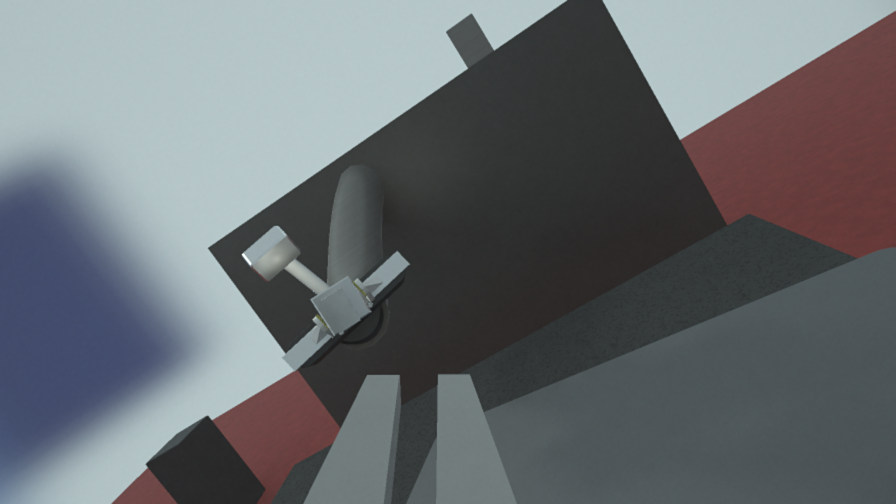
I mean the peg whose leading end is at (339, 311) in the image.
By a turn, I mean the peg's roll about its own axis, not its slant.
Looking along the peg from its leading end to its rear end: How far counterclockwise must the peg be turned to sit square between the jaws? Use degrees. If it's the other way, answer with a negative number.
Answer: +10.5
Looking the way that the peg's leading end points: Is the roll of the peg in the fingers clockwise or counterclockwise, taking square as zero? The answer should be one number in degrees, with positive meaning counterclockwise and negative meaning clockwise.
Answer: +10.5
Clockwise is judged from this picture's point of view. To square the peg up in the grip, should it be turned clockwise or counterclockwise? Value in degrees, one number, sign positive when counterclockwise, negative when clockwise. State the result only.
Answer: +10.5
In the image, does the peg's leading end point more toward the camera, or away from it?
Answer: toward
